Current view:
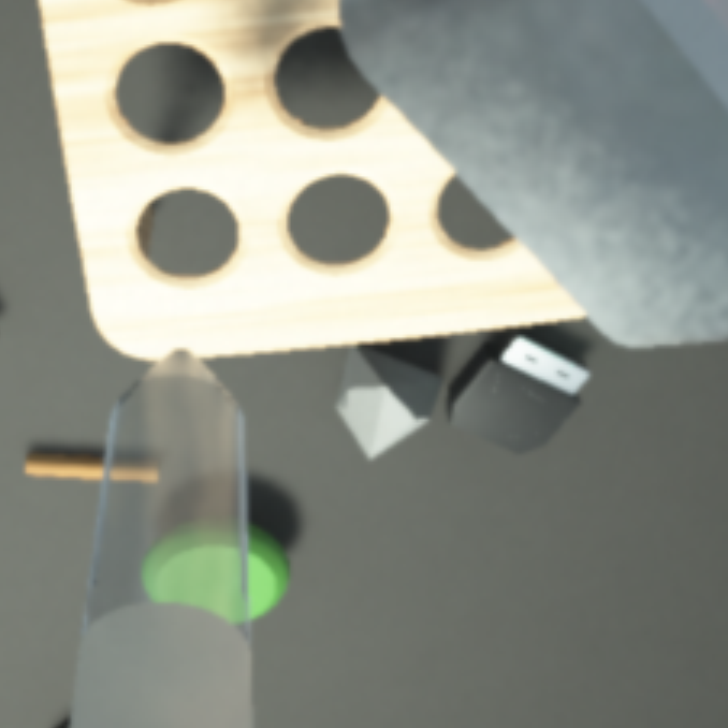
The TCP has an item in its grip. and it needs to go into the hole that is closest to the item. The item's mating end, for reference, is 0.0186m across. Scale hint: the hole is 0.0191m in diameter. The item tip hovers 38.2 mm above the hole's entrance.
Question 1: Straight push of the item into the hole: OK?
Yes. It's lined up and straight, so guide it straight in.

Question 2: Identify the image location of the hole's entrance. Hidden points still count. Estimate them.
(187, 236)

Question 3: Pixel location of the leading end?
(180, 359)

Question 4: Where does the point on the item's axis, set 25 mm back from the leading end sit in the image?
(175, 467)

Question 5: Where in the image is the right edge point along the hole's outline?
(240, 239)

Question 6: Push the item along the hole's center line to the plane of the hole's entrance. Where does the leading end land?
(187, 237)
